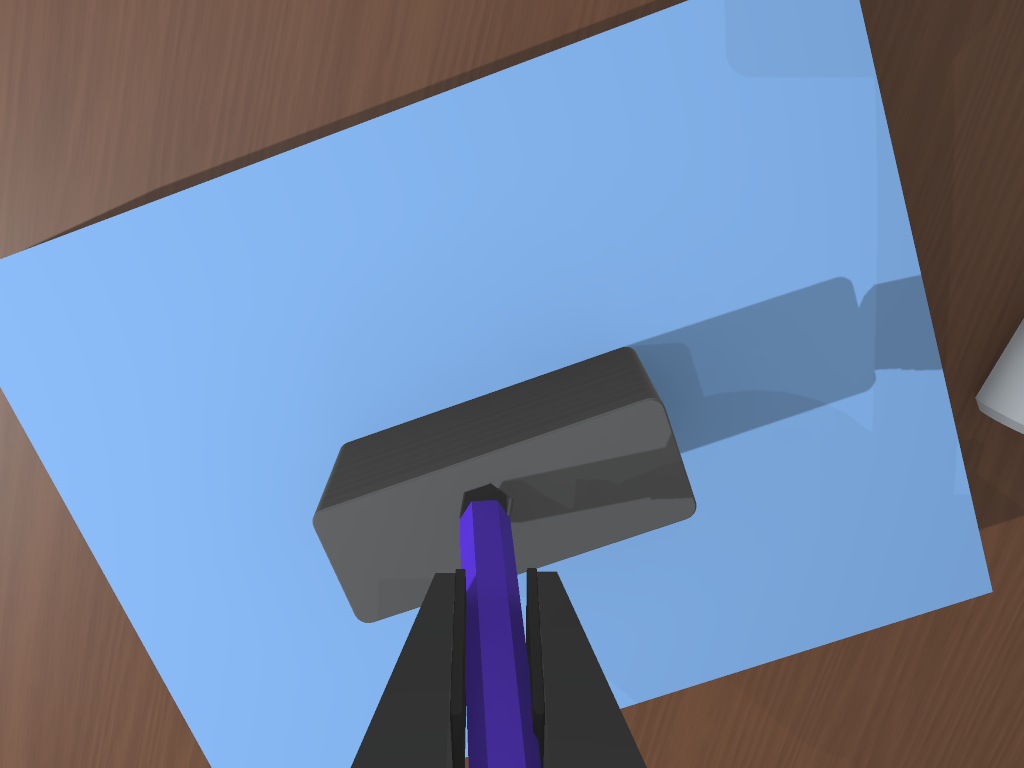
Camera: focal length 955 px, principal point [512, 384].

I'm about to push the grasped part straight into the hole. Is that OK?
No. Swing the grasped part's back end 3 deg left and 7 deg to the near side, pivoting on its tip. Roll it 19 deg counterclockwise, as seen from its back end. Then push it straight in.
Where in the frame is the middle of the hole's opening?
[486, 508]
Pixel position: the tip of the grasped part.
[484, 517]
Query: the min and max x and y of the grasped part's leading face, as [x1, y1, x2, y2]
[464, 501, 504, 533]
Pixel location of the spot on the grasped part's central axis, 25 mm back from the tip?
[492, 613]
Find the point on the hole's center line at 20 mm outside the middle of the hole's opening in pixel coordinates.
[486, 566]
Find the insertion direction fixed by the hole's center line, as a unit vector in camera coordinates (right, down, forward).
[-0.02, -0.31, 0.95]
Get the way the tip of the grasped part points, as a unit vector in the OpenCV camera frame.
[-0.07, -0.43, 0.90]
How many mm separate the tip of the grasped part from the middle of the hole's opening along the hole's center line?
3.1 mm
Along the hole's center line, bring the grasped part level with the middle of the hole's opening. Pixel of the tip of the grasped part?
[484, 509]
